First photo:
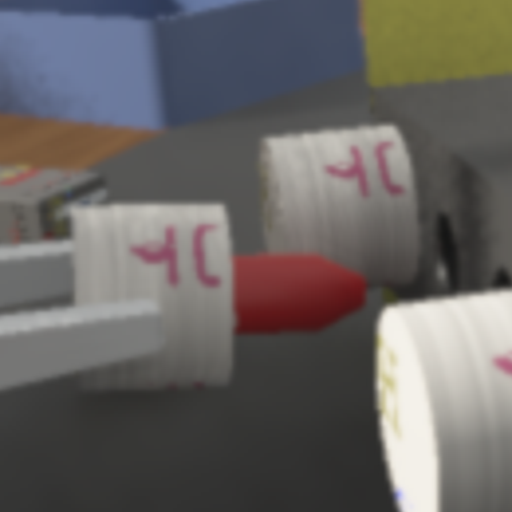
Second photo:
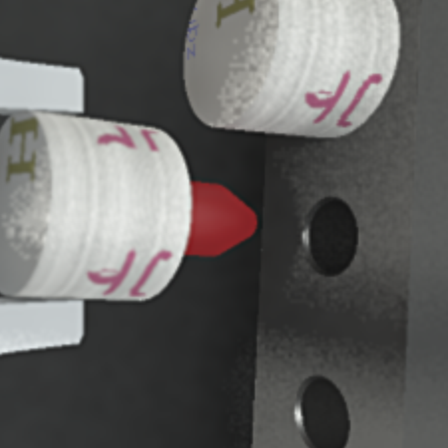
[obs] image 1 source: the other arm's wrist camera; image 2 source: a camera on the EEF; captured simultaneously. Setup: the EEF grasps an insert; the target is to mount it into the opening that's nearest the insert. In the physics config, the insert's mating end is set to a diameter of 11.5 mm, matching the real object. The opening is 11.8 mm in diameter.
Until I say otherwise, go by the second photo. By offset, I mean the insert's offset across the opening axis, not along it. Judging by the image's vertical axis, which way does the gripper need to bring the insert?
Down

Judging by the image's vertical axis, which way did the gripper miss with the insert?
Up

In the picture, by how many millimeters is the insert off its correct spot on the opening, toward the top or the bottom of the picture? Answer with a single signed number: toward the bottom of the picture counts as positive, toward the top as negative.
-2 mm

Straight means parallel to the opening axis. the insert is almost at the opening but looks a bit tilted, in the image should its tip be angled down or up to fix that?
its tip should be angled up.

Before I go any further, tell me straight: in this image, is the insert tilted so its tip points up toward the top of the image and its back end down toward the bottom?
No

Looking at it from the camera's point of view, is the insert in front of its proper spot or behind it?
behind

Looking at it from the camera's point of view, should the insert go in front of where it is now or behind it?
front

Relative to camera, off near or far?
Far

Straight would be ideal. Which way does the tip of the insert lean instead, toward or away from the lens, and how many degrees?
Away from the lens, 5.8°

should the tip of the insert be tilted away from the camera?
no

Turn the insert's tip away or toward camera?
toward
